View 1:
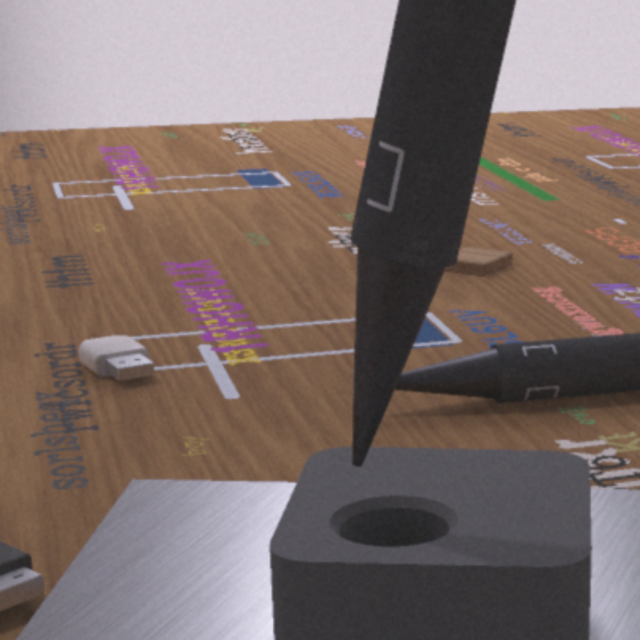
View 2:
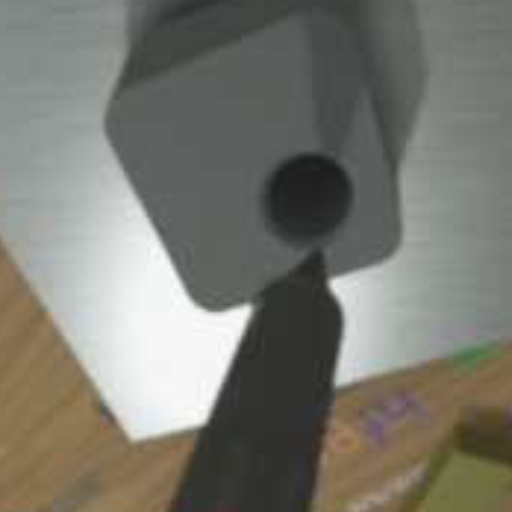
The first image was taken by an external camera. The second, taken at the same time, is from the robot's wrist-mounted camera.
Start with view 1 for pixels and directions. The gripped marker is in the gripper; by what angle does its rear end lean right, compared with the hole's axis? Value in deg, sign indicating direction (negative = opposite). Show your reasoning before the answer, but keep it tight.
Leading end at (356, 464)
50 mm back along its center line: (415, 195)
If it were straight, that would be at (349, 187)
The difference has a component of 65.7 px right
At about 5.96 px/mm, that's 65.7 / 5.96 = 11.0 mm
Its rear end leans asin(11.0 / 50) = 13° that way, so its leading end points left
Answer: 13
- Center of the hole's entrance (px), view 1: (394, 520)
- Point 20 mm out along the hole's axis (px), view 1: (392, 416)
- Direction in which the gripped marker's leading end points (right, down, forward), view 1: [-0.23, 0.92, 0.31]
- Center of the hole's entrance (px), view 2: (309, 201)
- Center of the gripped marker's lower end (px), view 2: (318, 251)
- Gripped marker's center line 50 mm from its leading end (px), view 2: (290, 345)
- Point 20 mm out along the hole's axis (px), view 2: (307, 248)
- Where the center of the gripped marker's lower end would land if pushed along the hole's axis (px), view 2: (319, 226)
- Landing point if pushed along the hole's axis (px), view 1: (358, 519)
